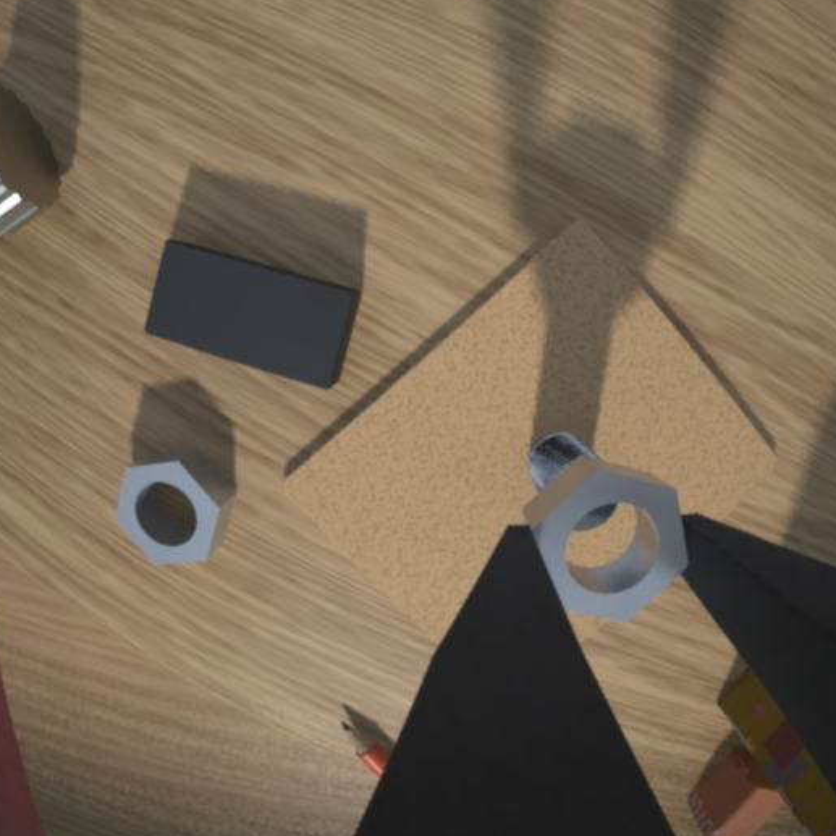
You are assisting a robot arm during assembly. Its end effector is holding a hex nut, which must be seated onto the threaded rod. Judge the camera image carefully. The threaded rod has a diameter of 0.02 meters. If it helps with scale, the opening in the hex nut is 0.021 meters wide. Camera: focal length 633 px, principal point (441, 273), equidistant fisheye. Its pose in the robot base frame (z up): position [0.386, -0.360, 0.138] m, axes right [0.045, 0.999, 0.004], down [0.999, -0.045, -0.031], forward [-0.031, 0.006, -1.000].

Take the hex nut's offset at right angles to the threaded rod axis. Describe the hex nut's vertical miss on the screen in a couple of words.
Too far down

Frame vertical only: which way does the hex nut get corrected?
Toward the top

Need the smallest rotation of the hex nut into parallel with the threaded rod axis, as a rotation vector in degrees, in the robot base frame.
[0, 4, 0]

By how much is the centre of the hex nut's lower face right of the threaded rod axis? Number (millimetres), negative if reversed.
+1

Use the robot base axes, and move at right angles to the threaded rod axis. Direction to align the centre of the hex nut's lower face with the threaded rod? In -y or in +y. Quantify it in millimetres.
0 mm

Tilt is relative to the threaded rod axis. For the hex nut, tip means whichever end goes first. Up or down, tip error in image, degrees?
Down 4°

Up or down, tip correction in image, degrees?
Up 4°

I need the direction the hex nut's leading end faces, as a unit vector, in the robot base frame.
[0.07, 0.00, -1.00]

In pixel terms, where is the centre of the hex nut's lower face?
(594, 526)

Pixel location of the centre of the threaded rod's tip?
(584, 497)

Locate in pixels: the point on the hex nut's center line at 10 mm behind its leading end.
(605, 539)

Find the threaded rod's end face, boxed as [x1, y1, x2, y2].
[548, 463, 618, 530]

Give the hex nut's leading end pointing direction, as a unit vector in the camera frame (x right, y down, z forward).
[0.00, 0.10, 1.00]

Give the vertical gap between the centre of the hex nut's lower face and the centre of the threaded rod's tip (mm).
10

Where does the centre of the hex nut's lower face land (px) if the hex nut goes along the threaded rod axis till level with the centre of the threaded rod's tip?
(585, 512)

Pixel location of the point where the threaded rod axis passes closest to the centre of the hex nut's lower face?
(593, 510)
